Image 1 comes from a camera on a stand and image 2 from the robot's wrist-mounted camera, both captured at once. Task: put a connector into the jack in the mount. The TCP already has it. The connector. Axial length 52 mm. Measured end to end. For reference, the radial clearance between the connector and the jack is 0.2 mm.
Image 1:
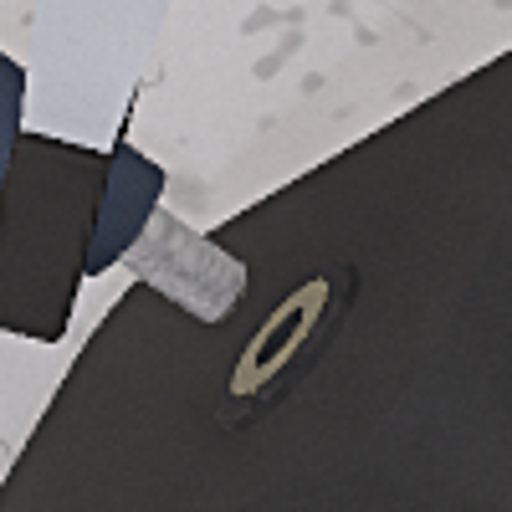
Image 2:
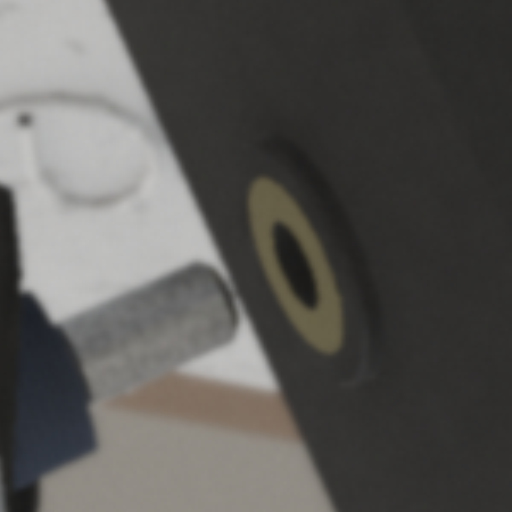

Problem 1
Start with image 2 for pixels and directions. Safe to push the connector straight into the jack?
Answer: Not yet. Swing the connector's rear end 3° closer to the camera, pivoting on its tip. Then push it straight in.
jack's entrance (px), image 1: [279, 338]
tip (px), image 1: [233, 300]
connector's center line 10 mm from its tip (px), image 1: [134, 230]
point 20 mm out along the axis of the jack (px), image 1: [88, 185]
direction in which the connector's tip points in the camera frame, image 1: [0.78, 0.55, 0.31]
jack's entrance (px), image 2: [295, 265]
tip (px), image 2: [225, 296]
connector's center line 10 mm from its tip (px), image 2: [76, 363]
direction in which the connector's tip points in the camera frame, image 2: [0.88, -0.35, 0.30]
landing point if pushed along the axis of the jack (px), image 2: [295, 265]
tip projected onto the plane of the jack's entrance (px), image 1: [279, 337]
